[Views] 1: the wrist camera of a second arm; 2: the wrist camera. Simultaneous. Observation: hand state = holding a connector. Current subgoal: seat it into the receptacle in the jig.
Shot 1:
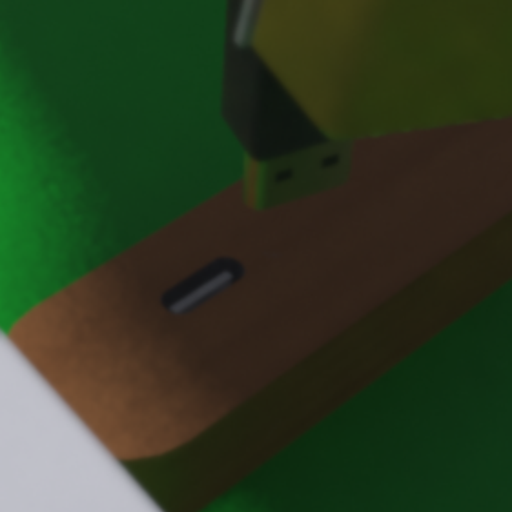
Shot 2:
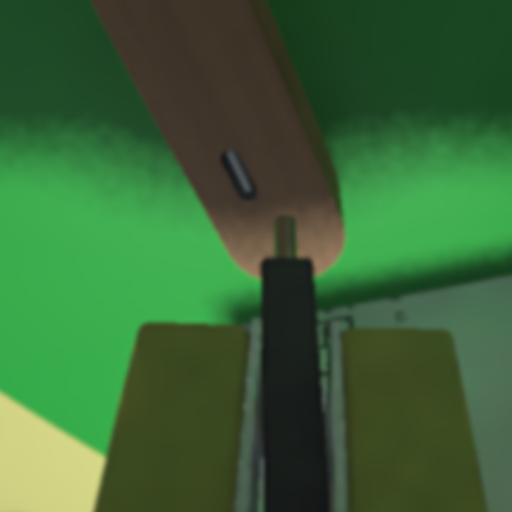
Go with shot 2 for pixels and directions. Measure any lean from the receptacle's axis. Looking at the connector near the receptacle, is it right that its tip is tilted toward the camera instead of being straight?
Yes

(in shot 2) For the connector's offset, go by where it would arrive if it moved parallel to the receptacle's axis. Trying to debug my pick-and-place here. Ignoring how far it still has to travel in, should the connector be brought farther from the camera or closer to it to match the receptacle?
Farther

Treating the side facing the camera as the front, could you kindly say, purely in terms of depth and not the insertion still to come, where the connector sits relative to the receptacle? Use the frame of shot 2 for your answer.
In front of it

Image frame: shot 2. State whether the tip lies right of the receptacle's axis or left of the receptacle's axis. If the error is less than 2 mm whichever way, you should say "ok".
right

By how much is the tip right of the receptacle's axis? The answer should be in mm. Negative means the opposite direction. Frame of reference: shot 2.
5.8

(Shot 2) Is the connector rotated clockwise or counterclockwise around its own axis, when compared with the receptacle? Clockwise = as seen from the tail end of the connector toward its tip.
clockwise

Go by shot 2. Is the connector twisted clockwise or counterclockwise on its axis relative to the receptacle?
clockwise

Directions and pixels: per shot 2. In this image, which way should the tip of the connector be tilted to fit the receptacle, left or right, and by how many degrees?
Right, 1.5 degrees

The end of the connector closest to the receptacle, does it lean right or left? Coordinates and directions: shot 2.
It leans left.
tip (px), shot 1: (295, 188)
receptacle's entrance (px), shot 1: (203, 285)
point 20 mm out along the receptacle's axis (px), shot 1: (240, 97)
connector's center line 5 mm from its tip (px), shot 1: (300, 140)
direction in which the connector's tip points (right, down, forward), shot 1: [0.09, 0.71, 0.70]
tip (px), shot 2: (284, 238)
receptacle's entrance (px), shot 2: (239, 175)
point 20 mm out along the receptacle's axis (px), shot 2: (231, 280)
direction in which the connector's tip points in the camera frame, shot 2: [-0.05, -0.72, 0.69]
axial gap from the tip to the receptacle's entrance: 15.5 mm
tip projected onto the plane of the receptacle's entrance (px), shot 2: (283, 161)
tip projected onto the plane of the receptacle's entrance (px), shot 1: (262, 330)

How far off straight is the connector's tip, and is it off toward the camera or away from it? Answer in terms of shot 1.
5.2°, away from the camera

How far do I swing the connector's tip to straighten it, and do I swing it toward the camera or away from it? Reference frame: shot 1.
5.2°, toward the camera

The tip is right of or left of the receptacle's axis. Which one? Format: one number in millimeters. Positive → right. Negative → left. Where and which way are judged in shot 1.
5.3

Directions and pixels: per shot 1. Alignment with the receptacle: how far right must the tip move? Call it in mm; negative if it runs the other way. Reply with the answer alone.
-5.3
